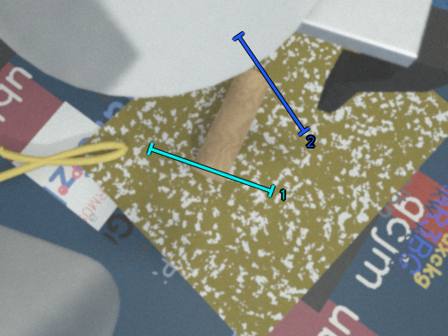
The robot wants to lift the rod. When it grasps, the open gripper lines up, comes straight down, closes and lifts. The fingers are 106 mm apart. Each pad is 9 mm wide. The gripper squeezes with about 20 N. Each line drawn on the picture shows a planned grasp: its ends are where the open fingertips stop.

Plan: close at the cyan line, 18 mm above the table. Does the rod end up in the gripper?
Yes.
